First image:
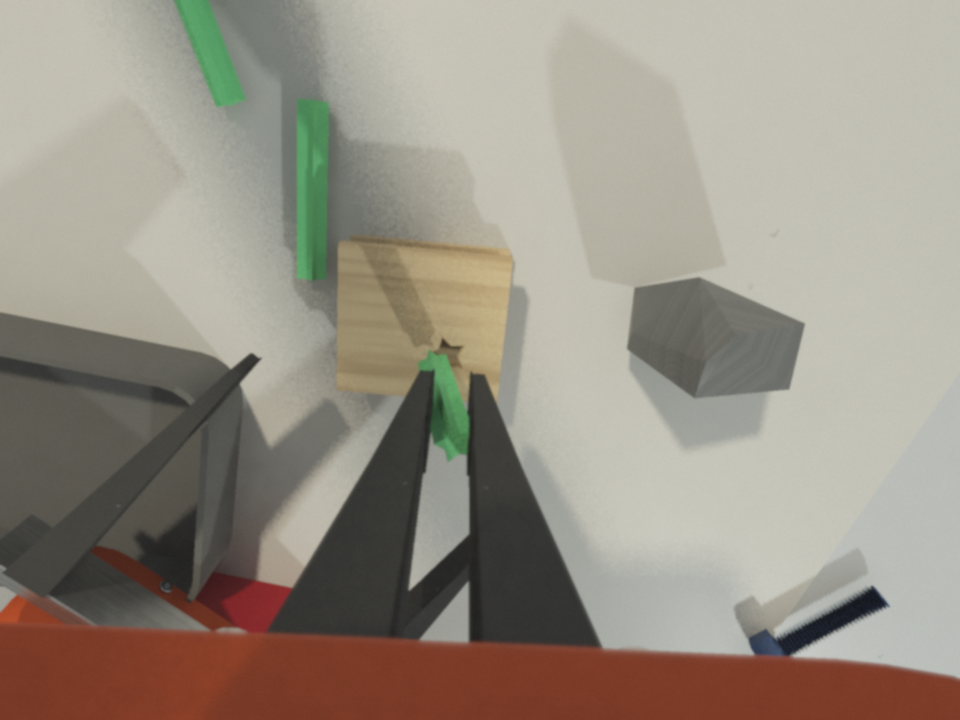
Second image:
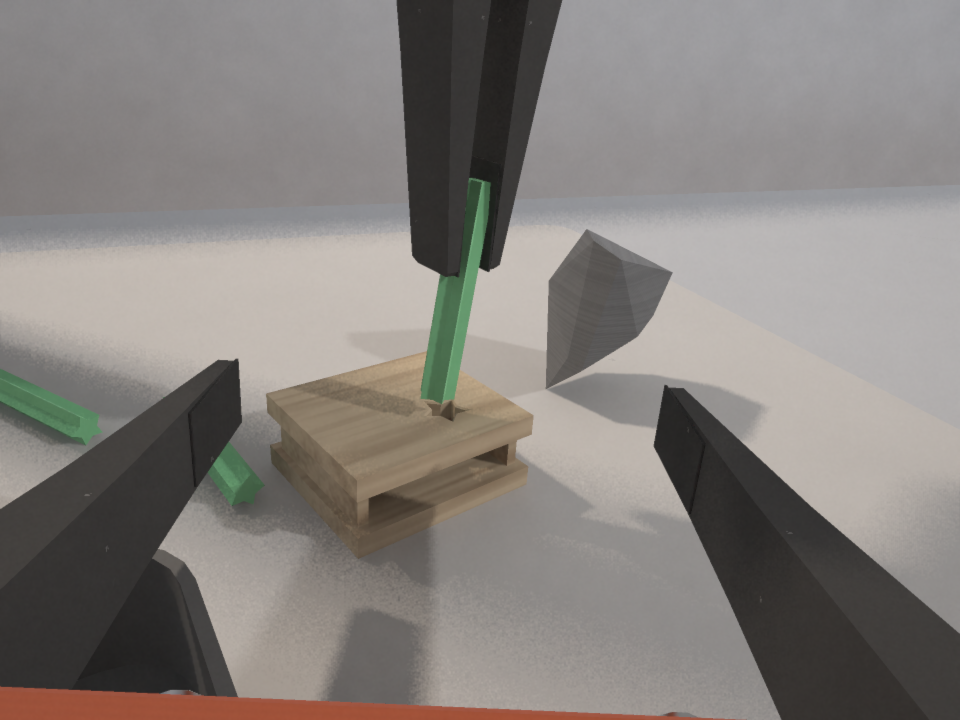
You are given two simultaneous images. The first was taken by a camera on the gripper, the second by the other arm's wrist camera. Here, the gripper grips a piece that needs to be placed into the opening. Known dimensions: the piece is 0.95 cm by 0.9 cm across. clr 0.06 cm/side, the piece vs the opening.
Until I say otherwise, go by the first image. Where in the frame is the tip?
(433,362)

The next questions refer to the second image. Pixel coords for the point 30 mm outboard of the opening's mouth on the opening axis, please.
(449,304)

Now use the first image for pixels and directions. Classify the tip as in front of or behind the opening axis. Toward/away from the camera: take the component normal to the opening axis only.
Behind

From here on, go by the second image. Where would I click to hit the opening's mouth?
(444,409)

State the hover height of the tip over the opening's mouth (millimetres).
5.3

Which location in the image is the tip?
(435,396)

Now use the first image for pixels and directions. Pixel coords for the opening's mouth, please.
(446,355)

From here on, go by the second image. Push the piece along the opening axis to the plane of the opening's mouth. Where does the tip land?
(434,414)

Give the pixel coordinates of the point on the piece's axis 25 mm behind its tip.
(451,305)

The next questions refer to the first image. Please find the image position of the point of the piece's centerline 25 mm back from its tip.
(441,392)

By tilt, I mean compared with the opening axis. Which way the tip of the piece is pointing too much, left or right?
It points too much to the left.

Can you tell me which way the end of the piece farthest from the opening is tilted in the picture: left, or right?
Right

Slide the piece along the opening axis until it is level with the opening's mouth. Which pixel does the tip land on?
(434,357)

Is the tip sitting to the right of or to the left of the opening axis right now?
Left

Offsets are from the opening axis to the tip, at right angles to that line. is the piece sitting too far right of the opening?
no

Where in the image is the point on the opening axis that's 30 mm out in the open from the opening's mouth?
(440,390)
